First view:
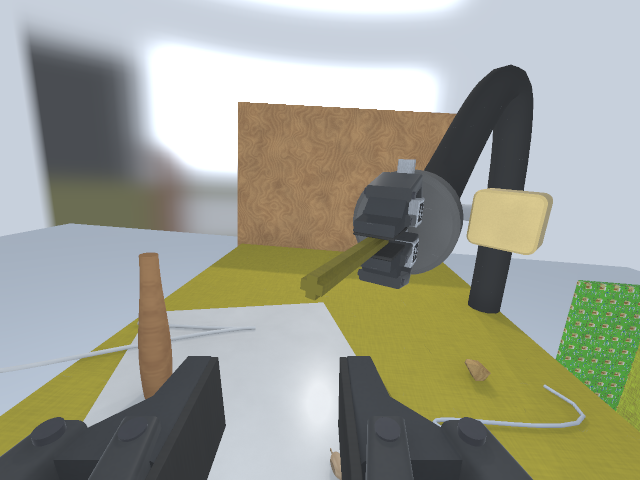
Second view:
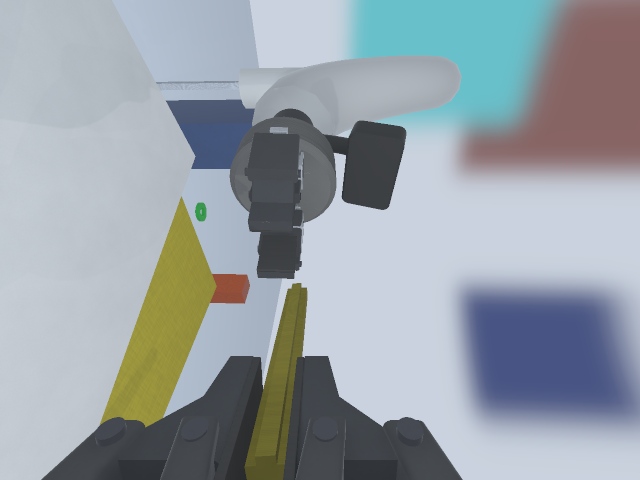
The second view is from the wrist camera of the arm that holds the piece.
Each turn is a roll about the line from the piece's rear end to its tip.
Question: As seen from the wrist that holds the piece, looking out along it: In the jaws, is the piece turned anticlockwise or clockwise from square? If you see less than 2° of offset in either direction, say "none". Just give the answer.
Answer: anticlockwise
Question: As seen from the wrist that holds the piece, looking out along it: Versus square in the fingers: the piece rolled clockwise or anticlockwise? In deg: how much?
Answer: anticlockwise, 4.6°
